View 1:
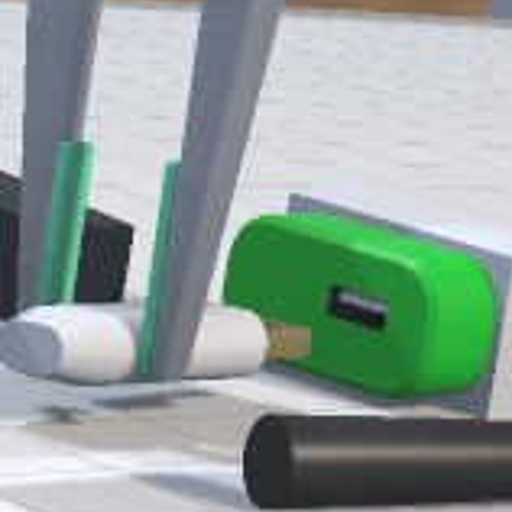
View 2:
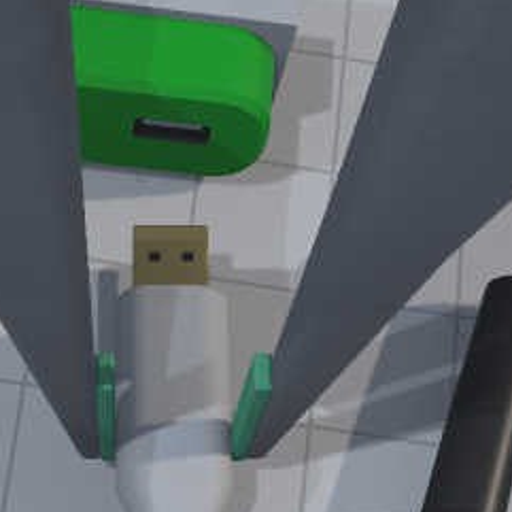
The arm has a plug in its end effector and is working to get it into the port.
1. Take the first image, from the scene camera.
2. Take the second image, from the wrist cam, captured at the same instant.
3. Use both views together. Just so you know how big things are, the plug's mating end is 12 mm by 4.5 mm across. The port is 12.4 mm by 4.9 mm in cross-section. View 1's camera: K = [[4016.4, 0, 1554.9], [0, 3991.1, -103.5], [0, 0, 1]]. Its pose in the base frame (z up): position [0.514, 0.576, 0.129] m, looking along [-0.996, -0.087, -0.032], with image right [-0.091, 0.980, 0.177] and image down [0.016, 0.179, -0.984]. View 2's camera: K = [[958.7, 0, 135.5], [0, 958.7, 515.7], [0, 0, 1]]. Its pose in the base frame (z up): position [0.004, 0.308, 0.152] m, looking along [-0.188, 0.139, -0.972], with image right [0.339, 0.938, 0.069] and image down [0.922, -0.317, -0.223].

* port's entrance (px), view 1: [357, 308]
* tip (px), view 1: [280, 336]
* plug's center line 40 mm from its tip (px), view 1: [80, 345]
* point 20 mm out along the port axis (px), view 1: [256, 312]
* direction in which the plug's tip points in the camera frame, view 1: [0.41, 0.07, 0.91]
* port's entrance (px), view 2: [171, 132]
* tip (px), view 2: [169, 231]
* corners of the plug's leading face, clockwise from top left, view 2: [133, 224], [207, 224], [205, 239], [132, 239]
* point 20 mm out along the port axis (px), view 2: [161, 243]
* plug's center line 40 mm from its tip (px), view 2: [173, 466]
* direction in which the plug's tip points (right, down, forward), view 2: [-0.01, -0.97, 0.25]
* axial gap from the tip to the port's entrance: 16 mm
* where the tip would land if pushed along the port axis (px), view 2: [177, 146]
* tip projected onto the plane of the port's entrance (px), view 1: [359, 333]
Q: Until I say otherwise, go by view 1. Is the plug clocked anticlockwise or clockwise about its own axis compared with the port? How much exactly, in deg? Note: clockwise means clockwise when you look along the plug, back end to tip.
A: anticlockwise, 3 deg
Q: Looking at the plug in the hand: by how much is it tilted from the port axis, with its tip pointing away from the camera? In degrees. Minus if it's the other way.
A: +5
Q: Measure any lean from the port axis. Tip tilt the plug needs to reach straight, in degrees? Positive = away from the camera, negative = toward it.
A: -5°
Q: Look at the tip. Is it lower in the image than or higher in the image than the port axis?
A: lower
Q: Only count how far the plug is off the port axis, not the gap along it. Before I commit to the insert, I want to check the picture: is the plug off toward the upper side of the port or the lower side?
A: It's off toward the lower side in the picture.
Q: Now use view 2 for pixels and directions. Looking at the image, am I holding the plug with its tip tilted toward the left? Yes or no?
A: Yes
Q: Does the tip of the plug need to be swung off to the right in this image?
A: Yes.
